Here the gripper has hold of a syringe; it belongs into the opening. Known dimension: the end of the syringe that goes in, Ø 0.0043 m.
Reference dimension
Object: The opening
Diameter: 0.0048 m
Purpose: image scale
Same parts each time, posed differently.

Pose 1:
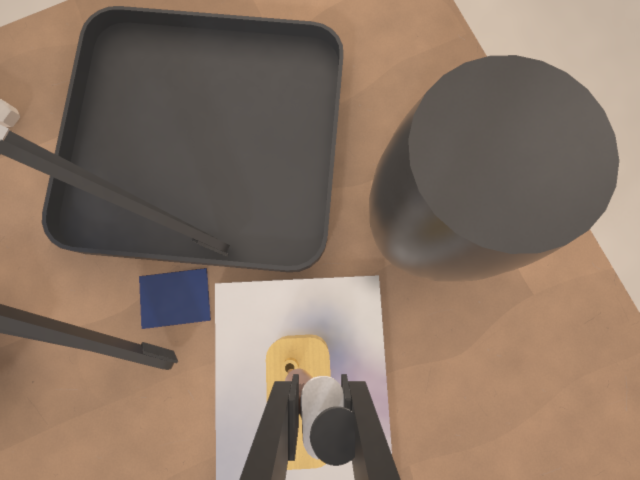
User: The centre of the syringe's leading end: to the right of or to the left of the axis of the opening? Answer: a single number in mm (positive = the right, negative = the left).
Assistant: 2.6
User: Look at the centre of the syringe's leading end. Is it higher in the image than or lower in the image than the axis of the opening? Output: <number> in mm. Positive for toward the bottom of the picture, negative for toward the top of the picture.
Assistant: -1.7
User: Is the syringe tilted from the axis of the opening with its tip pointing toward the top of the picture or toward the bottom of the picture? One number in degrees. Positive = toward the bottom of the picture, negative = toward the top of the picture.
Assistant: -1.2
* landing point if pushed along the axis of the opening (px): (295, 364)
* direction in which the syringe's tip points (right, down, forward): [-0.20, 0.14, 0.97]

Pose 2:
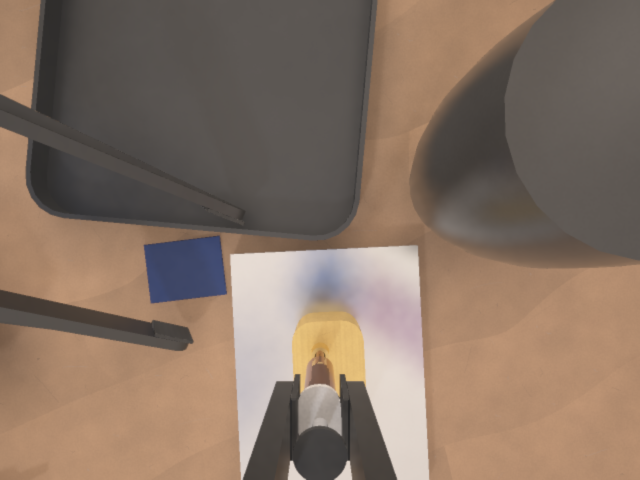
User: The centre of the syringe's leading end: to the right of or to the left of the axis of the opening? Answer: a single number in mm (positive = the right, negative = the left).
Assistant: -0.1
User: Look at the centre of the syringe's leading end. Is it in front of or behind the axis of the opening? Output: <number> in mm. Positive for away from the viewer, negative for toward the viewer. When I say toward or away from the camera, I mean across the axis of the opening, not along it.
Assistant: -1.1
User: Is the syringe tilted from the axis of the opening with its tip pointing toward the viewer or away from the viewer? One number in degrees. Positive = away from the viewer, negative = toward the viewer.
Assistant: 0.0
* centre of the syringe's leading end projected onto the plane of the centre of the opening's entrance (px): (320, 354)
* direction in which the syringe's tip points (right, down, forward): [0.00, 0.00, 1.00]

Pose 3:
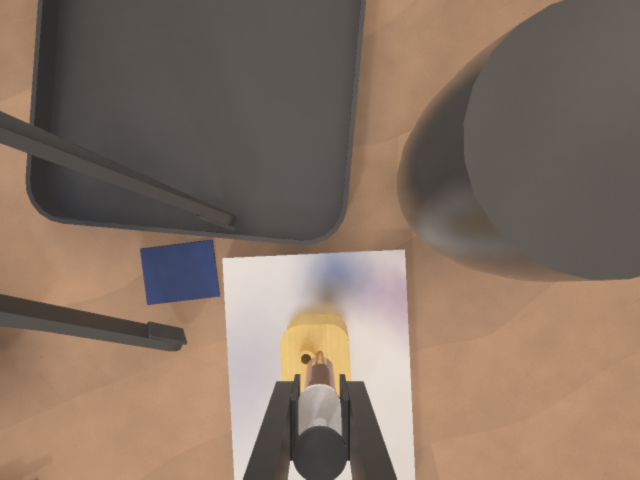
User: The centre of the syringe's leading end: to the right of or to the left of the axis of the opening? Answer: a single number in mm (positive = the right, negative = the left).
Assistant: 5.7
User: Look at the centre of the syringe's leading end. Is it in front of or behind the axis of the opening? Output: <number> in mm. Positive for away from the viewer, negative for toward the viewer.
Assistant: -5.3
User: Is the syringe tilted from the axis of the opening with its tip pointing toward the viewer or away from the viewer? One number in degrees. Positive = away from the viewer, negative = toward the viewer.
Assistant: 1.6
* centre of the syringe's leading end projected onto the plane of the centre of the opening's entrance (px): (320, 349)
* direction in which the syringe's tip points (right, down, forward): [0.00, 0.00, 1.00]

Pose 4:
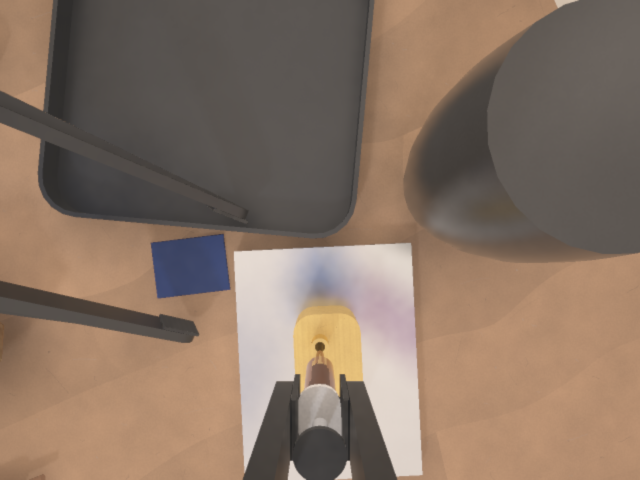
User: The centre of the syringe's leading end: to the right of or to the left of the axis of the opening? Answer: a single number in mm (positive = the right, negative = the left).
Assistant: 0.0
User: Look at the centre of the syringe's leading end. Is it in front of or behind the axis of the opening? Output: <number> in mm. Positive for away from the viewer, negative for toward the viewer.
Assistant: 0.0
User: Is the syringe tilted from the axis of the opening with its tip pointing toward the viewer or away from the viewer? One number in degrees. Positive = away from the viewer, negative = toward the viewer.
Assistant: 0.0
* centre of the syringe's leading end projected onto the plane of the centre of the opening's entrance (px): (320, 346)
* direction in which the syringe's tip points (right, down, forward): [0.00, 0.00, 1.00]

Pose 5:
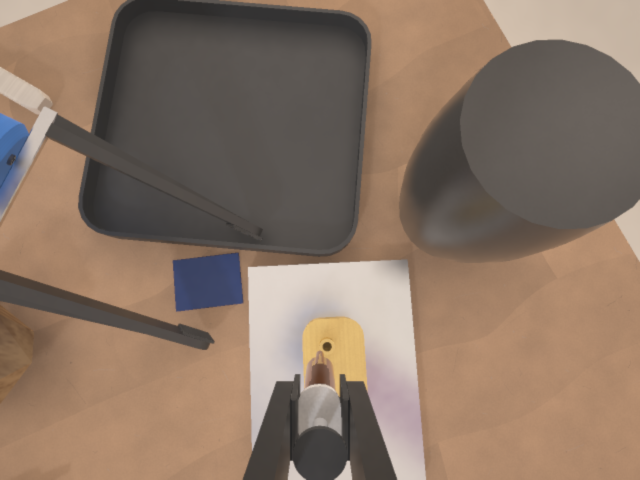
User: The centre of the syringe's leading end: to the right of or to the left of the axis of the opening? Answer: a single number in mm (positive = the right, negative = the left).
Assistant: -3.8
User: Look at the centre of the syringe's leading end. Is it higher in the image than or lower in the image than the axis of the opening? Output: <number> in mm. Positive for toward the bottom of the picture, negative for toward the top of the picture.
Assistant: 0.0
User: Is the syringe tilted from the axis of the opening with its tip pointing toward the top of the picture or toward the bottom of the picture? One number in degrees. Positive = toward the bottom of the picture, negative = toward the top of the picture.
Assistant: -8.9
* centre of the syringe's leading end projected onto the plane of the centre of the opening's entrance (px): (319, 346)
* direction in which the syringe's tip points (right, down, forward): [0.00, 0.00, 1.00]

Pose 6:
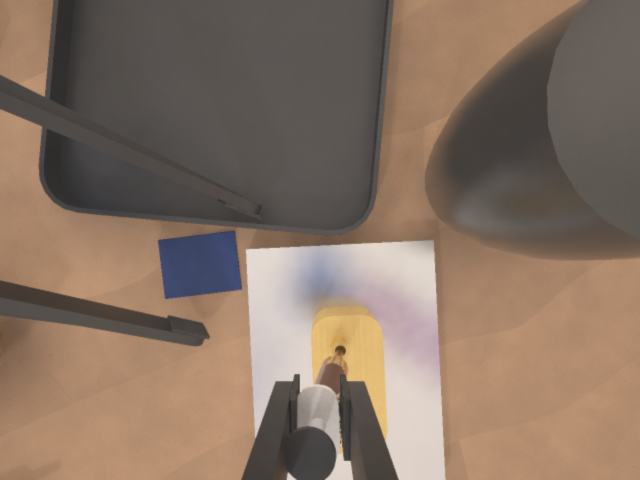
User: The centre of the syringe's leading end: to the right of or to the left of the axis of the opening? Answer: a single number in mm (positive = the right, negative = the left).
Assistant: -0.7
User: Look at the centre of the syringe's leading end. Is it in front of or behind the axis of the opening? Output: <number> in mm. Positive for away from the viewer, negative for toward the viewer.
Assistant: 1.0
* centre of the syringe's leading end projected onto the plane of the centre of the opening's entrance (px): (339, 353)
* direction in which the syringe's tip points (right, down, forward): [0.14, -0.01, 0.99]

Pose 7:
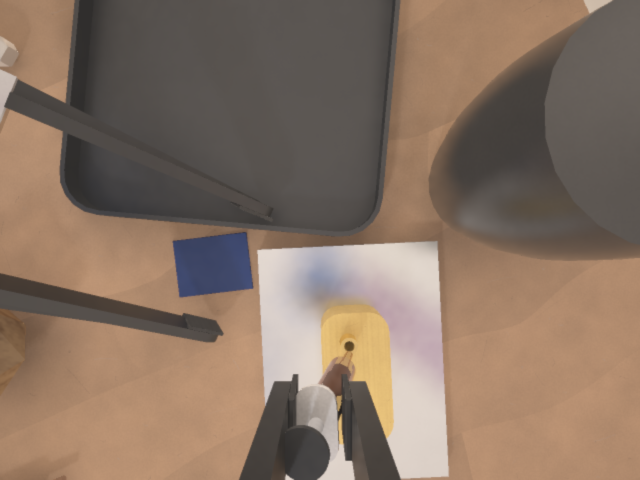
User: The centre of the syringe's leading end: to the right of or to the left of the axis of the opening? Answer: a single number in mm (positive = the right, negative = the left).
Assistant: -1.1
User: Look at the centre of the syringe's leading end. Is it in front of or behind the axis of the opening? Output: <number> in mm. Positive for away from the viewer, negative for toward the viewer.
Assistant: 0.5
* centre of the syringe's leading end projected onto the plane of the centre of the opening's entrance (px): (347, 348)
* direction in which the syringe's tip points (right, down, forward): [0.20, 0.00, 0.98]

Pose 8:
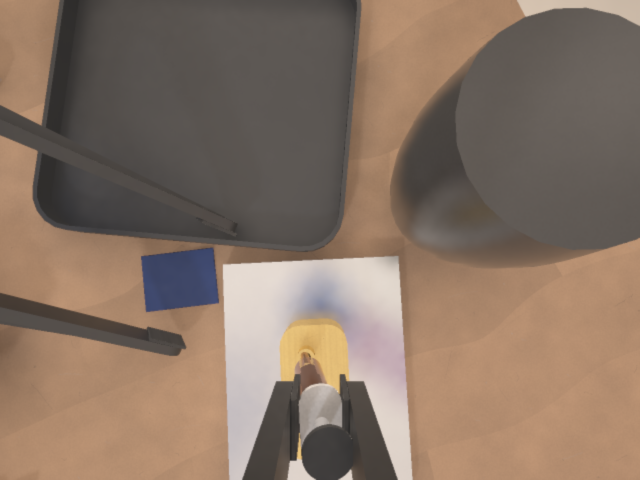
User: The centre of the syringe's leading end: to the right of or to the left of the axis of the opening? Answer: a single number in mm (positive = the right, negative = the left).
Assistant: -0.2
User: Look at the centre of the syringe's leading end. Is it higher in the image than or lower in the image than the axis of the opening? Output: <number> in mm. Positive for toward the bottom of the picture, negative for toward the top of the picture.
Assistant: -3.4
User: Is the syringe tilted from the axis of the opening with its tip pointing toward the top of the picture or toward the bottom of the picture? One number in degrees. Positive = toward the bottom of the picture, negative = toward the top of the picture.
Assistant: -3.7
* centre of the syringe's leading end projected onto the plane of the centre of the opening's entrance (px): (305, 350)
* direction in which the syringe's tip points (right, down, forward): [-0.11, 0.01, 0.99]
